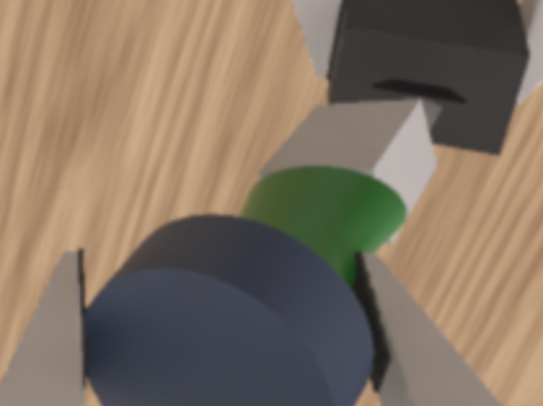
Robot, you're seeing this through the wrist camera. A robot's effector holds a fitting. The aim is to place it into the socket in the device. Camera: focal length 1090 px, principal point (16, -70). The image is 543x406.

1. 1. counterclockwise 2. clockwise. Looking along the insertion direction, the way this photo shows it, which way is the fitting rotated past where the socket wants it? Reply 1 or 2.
1

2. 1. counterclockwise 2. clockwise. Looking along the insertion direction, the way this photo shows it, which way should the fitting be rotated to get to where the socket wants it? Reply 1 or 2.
2

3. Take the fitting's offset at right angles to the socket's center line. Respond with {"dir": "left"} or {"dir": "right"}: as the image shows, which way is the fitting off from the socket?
{"dir": "left"}

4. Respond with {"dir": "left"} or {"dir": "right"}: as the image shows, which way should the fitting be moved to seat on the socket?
{"dir": "right"}

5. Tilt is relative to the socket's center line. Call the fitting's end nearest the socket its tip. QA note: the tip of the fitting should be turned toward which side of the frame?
Left

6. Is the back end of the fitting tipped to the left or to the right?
left

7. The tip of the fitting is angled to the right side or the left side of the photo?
It is angled to the right side.

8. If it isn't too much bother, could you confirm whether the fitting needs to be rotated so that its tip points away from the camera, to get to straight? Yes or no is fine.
No
